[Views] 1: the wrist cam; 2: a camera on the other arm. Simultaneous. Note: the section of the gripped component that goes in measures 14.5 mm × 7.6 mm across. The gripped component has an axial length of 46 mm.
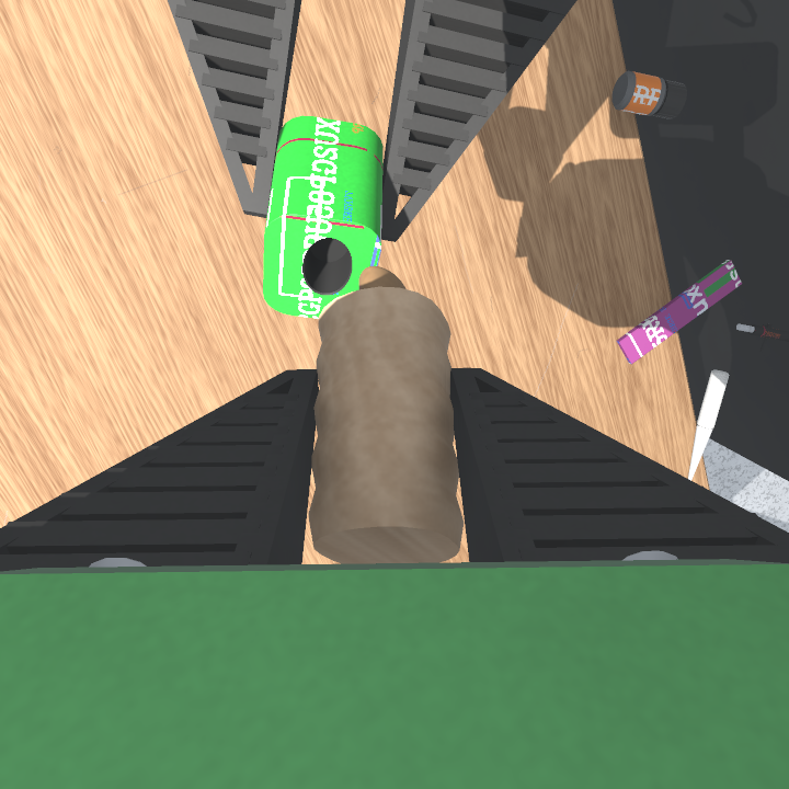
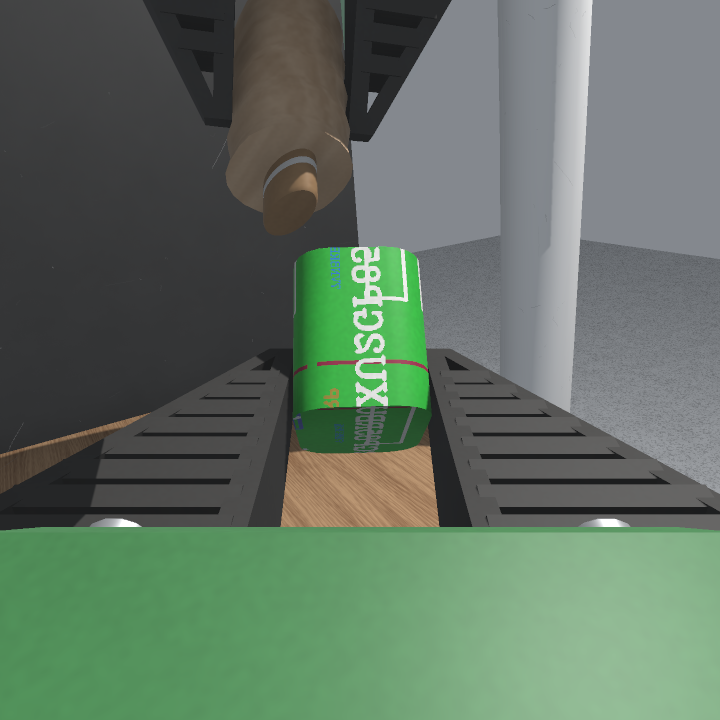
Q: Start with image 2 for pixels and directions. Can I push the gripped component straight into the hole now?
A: No. Roll the gripped component 32° clockwise, as seen from its rear end. Move the gripped component 10 mm right and 7 mm away from the camera. Then push it straight in.

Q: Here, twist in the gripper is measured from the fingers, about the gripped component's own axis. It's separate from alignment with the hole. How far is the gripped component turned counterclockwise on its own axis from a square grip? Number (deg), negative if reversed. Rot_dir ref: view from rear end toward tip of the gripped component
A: 22
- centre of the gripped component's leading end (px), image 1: (384, 290)
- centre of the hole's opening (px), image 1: (327, 268)
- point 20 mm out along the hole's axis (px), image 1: (320, 354)
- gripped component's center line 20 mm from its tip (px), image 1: (385, 389)
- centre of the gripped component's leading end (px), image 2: (289, 214)
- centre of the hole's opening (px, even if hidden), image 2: (348, 285)
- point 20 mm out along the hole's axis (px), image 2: (345, 195)
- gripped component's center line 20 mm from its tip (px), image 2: (288, 128)
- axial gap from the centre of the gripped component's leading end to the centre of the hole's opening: 10 mm
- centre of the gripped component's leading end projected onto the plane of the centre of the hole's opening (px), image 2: (289, 264)
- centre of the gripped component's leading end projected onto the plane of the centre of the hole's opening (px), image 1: (385, 247)
